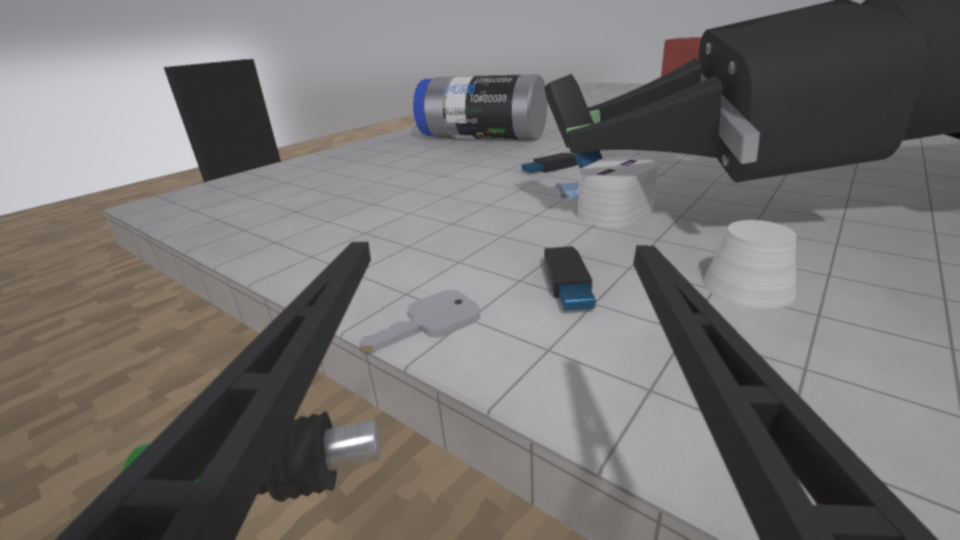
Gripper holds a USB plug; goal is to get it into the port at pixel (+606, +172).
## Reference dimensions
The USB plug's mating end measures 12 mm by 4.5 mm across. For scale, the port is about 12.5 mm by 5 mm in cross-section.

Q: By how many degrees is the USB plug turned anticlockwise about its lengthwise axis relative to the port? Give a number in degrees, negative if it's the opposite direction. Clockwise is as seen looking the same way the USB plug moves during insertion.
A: -24
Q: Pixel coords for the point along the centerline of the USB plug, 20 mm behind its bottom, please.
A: (576, 126)
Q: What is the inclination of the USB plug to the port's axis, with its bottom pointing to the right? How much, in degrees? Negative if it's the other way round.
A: 25
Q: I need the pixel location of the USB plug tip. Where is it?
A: (591, 163)
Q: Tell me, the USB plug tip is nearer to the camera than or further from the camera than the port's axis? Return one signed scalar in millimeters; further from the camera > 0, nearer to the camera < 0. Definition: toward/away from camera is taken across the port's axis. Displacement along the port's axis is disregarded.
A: -12.7
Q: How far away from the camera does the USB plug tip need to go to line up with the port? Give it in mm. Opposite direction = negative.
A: 12.7
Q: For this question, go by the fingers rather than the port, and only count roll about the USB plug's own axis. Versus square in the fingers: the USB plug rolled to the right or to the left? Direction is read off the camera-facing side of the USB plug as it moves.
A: right
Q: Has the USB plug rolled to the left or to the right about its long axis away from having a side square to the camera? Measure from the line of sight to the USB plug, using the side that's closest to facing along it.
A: right
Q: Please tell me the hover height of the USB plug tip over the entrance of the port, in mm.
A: 8.0 mm
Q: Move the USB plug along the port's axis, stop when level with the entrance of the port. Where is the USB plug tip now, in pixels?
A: (590, 179)
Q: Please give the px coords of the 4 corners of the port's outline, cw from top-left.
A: (595, 174), (608, 168), (617, 170), (603, 175)
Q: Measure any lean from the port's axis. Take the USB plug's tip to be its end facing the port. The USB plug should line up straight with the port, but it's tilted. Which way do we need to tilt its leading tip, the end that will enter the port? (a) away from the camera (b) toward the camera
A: a
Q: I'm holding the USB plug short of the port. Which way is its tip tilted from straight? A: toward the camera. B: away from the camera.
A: A
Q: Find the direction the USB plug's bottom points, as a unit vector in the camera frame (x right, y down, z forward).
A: [0.40, 0.91, 0.11]
